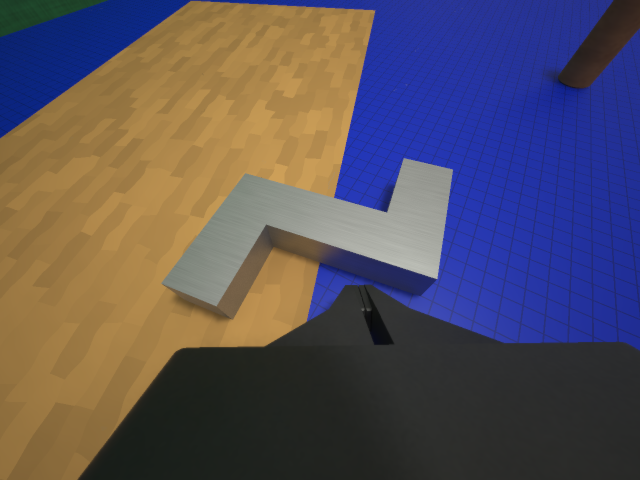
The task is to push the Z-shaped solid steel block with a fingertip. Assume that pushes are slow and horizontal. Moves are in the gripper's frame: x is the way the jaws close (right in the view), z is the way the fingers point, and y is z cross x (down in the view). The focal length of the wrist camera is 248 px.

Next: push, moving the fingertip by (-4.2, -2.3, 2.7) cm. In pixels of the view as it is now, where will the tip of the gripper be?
(262, 224)

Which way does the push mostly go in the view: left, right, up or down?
left

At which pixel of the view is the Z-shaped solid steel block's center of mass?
(327, 230)

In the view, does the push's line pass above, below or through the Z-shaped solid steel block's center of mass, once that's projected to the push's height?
Below it

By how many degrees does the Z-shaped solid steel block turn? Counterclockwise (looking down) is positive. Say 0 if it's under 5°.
-8
